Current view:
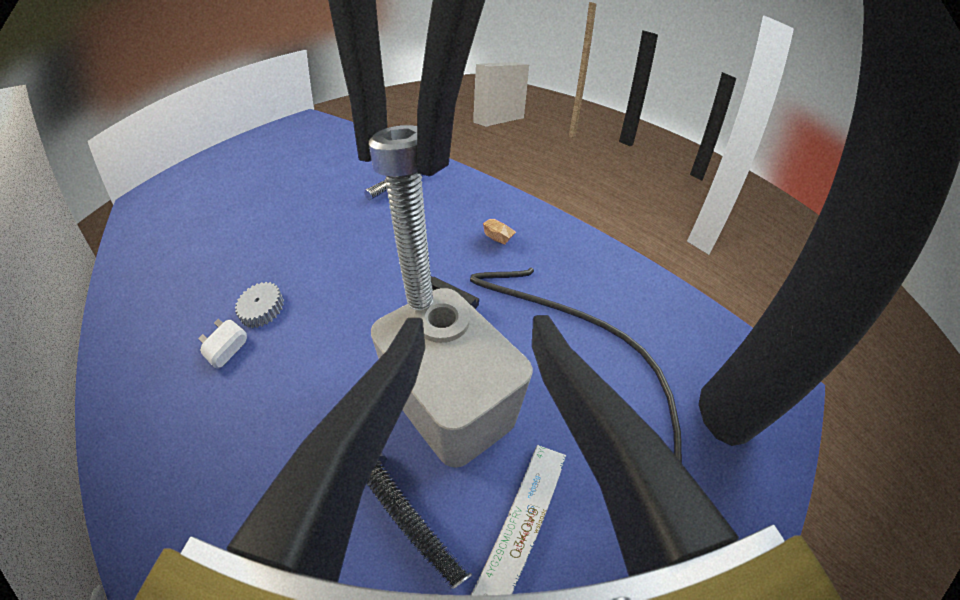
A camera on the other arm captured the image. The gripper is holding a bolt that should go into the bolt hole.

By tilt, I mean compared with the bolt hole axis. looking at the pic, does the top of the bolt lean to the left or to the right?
left
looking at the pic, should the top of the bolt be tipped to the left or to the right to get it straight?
right
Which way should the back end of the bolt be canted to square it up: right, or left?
It should be canted right.
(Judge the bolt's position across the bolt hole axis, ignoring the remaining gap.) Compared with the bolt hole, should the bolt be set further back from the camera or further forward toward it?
Further forward
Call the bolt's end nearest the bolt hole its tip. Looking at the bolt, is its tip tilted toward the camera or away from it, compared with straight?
away
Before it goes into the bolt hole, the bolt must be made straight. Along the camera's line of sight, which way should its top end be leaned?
Away from the camera
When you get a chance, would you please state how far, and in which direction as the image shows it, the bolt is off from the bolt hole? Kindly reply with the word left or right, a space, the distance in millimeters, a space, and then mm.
left 11.7 mm
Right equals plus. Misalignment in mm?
-11.7 mm
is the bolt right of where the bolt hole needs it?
no
